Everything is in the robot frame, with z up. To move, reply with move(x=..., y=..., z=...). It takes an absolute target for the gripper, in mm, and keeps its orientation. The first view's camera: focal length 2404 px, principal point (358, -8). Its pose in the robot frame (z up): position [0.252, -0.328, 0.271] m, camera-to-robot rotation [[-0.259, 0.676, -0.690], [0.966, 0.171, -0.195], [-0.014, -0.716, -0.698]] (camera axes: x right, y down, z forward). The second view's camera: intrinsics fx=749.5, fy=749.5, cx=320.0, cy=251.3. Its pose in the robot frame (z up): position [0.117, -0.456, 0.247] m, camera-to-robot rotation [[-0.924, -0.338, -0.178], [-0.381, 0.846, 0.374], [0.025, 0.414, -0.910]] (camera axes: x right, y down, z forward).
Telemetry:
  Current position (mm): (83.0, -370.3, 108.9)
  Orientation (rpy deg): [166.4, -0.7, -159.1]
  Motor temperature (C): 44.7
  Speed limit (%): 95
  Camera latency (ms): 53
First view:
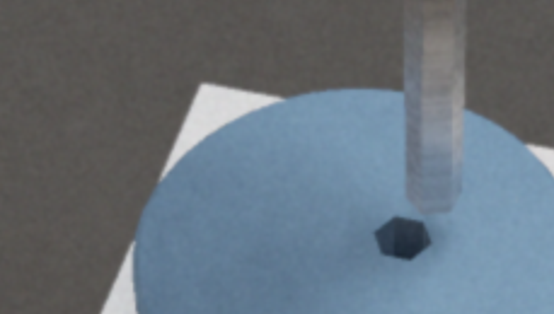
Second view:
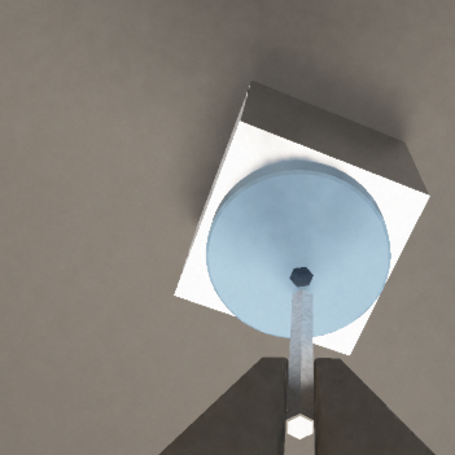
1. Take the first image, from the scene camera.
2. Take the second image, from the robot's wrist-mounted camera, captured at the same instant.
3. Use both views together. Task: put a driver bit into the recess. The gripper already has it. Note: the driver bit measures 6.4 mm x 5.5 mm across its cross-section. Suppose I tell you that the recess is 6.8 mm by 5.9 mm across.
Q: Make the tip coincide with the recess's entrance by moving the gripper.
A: move(x=84.5, y=-373.5, z=102.7)
